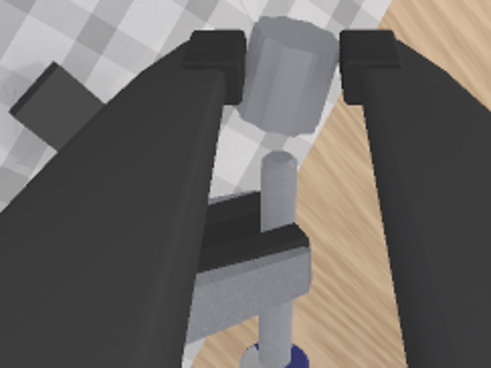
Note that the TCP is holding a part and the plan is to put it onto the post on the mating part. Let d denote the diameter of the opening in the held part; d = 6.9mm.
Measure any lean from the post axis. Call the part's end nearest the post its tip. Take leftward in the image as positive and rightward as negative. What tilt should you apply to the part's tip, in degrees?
-13°
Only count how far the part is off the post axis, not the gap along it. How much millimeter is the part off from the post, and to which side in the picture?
0.8 mm to the left
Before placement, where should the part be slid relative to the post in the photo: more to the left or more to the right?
It should be slid more to the right.
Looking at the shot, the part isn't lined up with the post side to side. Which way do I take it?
Right
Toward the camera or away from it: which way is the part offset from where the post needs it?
Toward
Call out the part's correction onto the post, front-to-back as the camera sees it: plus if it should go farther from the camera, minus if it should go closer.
+3.2 mm
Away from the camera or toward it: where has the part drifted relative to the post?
Toward it
